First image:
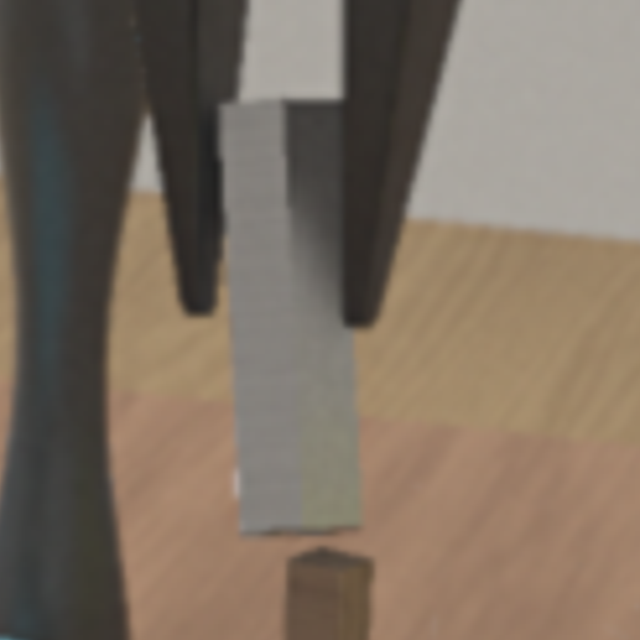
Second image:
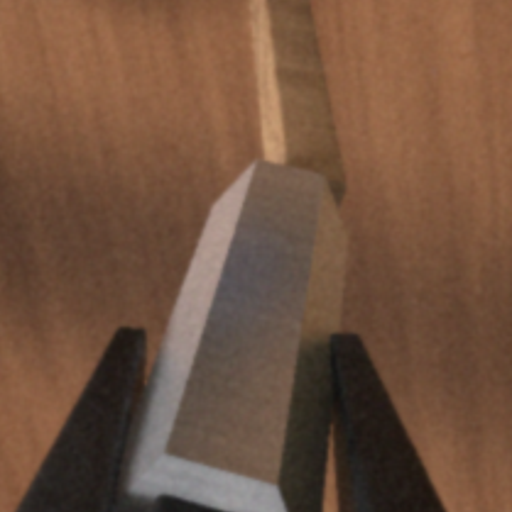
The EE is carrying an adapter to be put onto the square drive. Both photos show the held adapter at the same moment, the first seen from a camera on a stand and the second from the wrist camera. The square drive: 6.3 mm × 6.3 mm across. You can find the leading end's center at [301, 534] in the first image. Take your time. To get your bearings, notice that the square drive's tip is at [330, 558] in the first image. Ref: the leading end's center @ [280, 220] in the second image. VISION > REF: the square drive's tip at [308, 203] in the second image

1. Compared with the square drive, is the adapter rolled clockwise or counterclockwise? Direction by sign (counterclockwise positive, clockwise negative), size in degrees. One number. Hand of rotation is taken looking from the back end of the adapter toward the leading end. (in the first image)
4

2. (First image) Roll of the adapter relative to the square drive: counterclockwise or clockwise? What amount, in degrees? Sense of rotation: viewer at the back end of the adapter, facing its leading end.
4 degrees counterclockwise

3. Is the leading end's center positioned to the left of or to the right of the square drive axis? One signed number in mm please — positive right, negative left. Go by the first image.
-2.9

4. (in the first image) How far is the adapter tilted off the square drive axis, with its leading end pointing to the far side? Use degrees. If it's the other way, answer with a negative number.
-18

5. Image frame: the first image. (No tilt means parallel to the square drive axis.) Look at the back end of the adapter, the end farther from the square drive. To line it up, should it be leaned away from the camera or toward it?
Toward it

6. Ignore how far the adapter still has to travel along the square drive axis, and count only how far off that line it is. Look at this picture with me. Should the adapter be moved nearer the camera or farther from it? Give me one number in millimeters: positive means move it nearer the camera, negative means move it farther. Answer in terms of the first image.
+0.7 mm

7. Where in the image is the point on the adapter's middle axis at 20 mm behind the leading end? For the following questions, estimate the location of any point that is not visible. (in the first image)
[291, 322]

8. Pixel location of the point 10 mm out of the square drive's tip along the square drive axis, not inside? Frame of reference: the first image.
[336, 456]

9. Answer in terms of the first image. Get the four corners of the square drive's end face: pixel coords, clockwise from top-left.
[284, 559], [320, 546], [376, 558], [340, 571]

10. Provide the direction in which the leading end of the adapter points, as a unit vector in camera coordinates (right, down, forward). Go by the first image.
[0.05, 1.00, 0.09]

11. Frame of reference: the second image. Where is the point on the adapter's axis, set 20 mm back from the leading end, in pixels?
[251, 346]

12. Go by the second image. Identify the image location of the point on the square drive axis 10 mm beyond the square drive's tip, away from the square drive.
[320, 282]

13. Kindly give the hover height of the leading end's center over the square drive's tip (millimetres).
2.1

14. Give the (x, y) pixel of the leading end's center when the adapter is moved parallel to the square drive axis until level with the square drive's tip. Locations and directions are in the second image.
[278, 205]

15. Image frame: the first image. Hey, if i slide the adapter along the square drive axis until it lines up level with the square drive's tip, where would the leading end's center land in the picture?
[300, 555]

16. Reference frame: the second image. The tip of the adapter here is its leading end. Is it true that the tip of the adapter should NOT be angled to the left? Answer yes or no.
no

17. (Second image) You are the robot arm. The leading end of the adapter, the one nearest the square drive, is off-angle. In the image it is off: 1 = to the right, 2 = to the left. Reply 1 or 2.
1
